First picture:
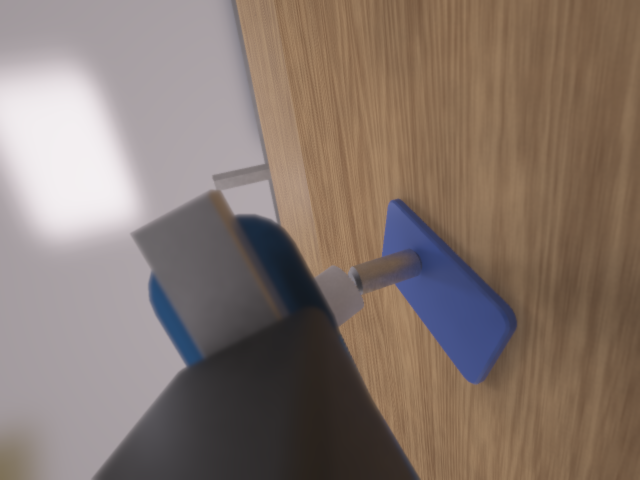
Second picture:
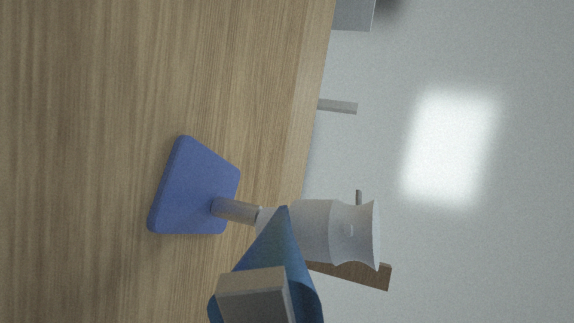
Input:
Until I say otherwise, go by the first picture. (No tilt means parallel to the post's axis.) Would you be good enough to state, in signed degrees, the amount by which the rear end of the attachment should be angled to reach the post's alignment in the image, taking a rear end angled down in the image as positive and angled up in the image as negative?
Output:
-17°
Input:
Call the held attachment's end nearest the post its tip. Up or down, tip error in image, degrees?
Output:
Up 17°
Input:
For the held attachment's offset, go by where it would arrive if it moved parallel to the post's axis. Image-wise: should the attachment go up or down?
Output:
Up
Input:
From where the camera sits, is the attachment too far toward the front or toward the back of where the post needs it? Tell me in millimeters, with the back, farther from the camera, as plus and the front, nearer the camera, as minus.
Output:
-6 mm
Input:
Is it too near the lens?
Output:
Yes
